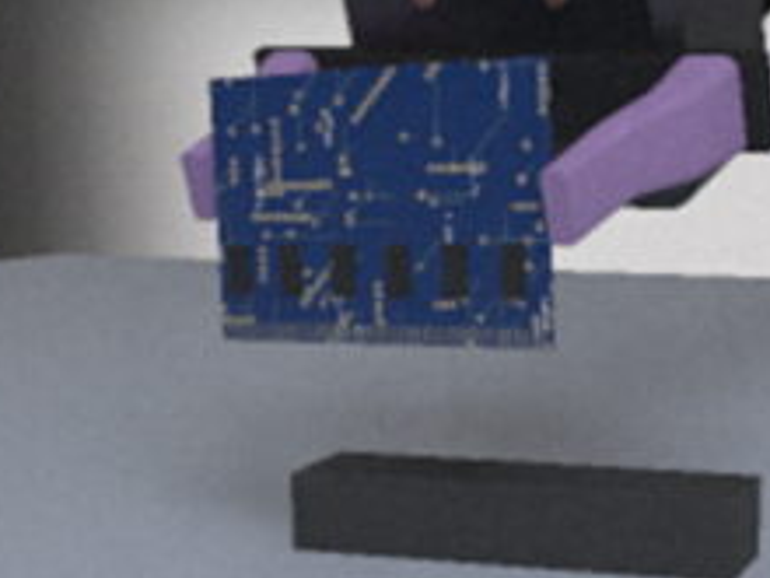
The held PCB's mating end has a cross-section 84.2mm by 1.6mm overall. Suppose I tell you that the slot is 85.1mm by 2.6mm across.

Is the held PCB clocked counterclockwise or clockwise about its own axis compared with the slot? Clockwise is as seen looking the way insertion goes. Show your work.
Across its bottom, its midline runs from (232, 340) to (545, 349)
Matched to the slot, that would run from (210, 344) to (562, 343)
So it's rolled about 13° clockwise
So: Clockwise
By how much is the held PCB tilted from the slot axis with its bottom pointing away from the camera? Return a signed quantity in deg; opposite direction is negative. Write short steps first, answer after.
If it were straight, the held PCB would be seen about 83° from end-on
It's seen about 84° from end-on
Its upper end leans 84 - 83 = 1° away from the camera, so its bottom points towards the camera
So: -1
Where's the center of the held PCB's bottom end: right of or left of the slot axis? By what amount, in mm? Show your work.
Bottom at (380, 344), slot at (508, 478)
Gap along the axis ≈ 31.5 mm
Pushed straight in, it lands at (382, 490)
Its miss has a component of 126.5 px left
Scale that way ≈ 4.56 px/mm
Offset = 126.5 / 4.56 = 27.7 mm
So: Left, 27.7 mm
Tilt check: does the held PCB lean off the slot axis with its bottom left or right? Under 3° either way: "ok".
ok
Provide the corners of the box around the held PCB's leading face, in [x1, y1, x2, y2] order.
[230, 339, 547, 349]
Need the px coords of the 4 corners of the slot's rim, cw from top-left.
(334, 468), (338, 466), (693, 488), (691, 490)
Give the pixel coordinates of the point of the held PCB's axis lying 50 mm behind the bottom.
(370, 102)
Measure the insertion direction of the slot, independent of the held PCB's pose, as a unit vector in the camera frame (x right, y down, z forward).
[0.01, 0.97, 0.23]
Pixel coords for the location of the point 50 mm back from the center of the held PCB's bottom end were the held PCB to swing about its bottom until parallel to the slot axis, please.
(378, 102)
